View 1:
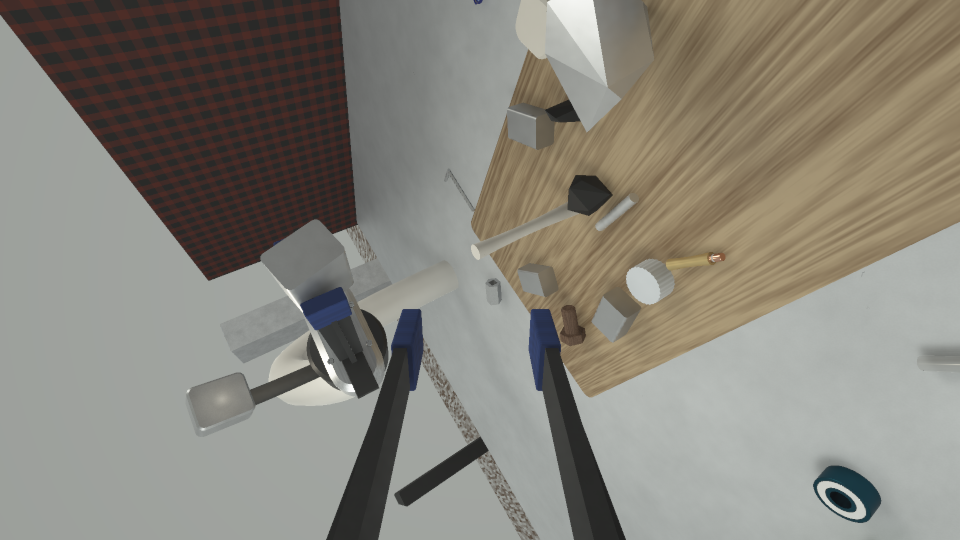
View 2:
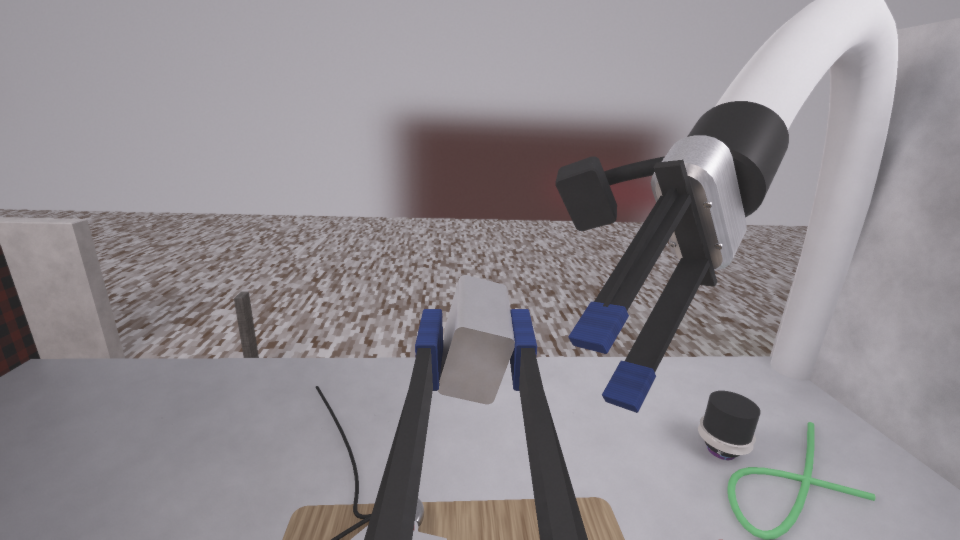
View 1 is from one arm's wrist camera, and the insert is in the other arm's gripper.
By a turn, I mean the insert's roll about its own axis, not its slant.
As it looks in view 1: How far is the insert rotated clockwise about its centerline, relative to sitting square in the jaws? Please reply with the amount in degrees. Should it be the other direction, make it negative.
-16
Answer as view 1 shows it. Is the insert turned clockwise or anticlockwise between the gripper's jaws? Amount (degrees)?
16° anticlockwise
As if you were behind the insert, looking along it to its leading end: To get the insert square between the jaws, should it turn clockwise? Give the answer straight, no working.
no
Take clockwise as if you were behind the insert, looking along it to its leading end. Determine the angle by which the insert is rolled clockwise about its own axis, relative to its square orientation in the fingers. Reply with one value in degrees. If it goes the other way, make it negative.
+16
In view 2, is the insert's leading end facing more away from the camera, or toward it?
away
